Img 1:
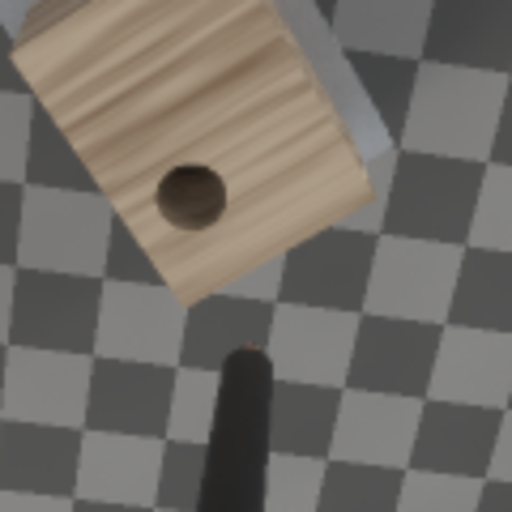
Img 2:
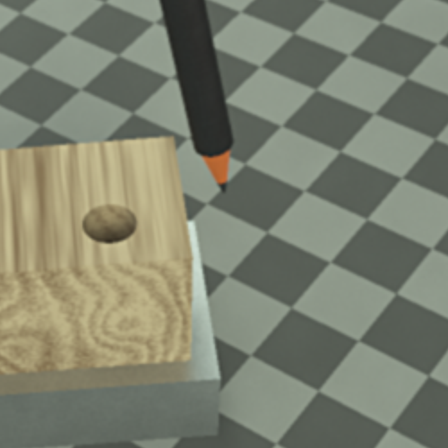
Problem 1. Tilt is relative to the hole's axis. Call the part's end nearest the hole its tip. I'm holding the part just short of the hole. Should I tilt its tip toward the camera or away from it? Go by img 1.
Toward the camera.
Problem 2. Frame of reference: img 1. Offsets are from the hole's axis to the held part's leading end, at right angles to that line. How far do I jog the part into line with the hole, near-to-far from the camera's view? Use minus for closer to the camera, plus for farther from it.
-21.6 mm
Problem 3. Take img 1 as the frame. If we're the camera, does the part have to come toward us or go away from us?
toward us
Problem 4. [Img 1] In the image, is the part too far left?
No
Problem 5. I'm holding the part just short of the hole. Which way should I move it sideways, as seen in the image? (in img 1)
Left.
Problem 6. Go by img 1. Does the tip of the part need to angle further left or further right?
Further left
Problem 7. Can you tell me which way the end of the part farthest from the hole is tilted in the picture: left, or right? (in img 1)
Left
